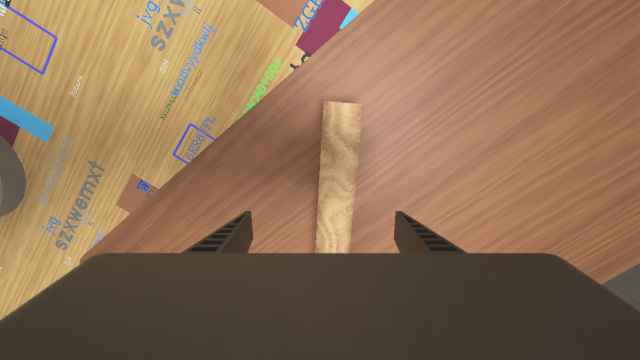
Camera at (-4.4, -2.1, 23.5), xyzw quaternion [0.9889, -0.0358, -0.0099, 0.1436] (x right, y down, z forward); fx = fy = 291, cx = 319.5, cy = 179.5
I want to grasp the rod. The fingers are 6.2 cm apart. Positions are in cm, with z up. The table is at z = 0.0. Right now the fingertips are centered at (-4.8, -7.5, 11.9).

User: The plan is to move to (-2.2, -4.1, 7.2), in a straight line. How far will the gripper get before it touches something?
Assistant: All the way

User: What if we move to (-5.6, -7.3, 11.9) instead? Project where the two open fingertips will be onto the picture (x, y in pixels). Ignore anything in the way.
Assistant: (233, 221) and (376, 221)

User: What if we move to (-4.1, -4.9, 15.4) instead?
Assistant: (233, 192) and (446, 191)
